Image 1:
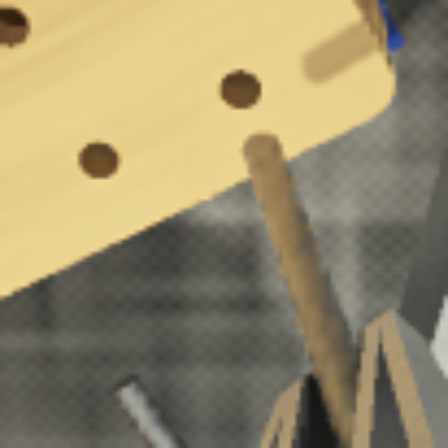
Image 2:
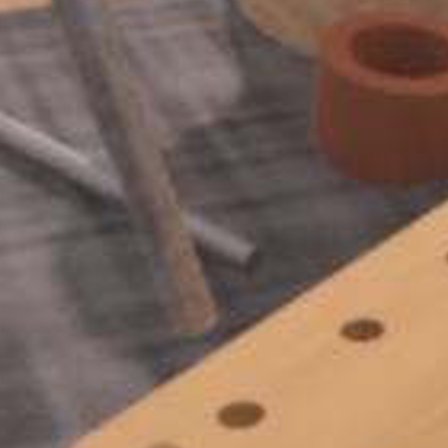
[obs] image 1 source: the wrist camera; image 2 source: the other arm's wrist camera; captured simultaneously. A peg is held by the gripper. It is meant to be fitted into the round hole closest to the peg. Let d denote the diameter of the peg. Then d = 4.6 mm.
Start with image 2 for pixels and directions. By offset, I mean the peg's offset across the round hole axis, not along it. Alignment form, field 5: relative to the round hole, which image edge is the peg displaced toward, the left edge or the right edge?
Left edge

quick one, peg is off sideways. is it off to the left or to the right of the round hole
to the left

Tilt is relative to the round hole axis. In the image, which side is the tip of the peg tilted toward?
Right

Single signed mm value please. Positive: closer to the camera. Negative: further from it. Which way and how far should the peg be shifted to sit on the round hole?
2.2
